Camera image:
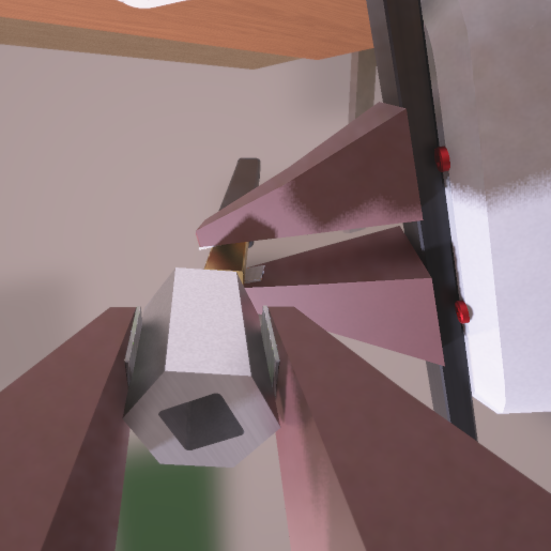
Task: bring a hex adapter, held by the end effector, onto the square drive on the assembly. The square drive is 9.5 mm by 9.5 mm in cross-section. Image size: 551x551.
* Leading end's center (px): (201, 310)
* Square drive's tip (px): (222, 287)
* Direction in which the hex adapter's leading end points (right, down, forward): [0.00, -0.48, 0.88]
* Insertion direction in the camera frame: [0.15, -0.37, 0.92]
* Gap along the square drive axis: 15.5 mm
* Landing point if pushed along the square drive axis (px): (211, 277)
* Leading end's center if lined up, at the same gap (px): (214, 322)
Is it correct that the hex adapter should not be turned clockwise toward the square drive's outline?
No
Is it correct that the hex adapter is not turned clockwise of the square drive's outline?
Yes
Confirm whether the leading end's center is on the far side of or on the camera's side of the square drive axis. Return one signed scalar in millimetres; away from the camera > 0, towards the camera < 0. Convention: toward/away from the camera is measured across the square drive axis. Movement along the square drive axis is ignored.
-1.8
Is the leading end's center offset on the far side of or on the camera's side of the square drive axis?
Camera's side
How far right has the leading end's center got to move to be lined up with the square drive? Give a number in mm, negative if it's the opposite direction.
3.2
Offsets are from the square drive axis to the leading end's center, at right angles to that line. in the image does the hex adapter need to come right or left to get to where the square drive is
right
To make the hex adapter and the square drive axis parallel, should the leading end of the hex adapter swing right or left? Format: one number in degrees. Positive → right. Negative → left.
10
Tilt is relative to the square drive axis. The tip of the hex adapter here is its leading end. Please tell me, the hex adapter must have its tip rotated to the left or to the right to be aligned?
To the right.
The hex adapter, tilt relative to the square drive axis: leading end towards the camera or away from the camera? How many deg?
5 deg towards
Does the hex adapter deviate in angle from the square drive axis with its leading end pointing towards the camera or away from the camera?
Towards
